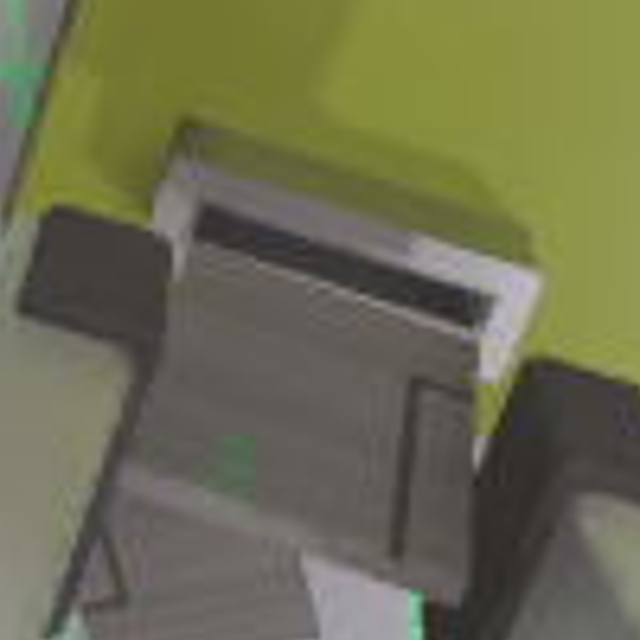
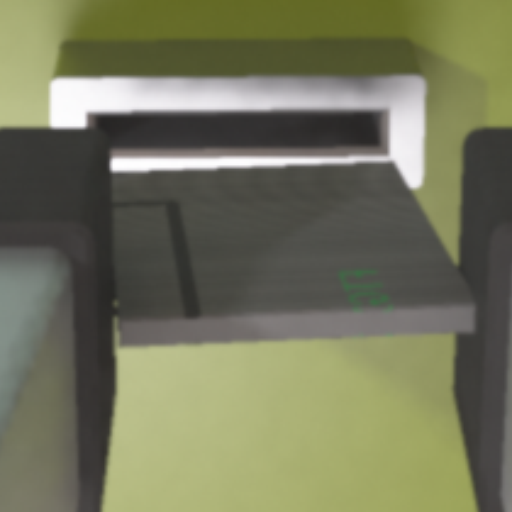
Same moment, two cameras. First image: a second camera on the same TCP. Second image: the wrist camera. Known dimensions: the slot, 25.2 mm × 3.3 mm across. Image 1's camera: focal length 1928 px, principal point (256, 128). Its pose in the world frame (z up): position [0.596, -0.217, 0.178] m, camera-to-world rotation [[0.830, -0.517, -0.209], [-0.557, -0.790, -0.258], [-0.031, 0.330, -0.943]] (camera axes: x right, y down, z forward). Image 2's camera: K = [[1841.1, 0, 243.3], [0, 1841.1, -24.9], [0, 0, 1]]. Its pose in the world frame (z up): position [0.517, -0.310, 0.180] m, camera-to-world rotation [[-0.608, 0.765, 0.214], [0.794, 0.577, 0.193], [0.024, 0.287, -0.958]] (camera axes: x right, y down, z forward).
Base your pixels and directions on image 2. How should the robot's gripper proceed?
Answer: Tilt the grasped memory card's back end 5° left and 5° away from the camera, pivoting on its leading end. Move the grasped memory card 0.8 mm left and 0.6 mm toward the camera. Then guide it straight in.
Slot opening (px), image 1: (339, 271)
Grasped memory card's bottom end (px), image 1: (331, 302)
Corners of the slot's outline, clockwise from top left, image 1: (201, 206), (488, 300), (474, 334), (188, 241)
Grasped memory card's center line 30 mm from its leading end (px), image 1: (288, 517)
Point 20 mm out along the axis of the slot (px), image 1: (341, 380)
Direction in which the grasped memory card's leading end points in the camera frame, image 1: [0.13, -0.38, 0.92]
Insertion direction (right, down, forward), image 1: [0.03, -0.33, 0.94]
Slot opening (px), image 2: (238, 134)
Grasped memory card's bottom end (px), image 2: (251, 176)
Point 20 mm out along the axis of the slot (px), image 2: (243, 230)
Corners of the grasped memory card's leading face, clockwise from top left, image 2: (106, 169), (393, 159), (393, 183), (106, 193)
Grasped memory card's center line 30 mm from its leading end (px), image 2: (296, 314)
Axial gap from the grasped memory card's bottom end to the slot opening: 8.0 mm
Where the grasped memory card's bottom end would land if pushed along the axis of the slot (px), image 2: (248, 140)
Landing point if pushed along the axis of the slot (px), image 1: (331, 261)

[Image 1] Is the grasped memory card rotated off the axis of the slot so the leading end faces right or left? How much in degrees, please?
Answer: Right, 6°
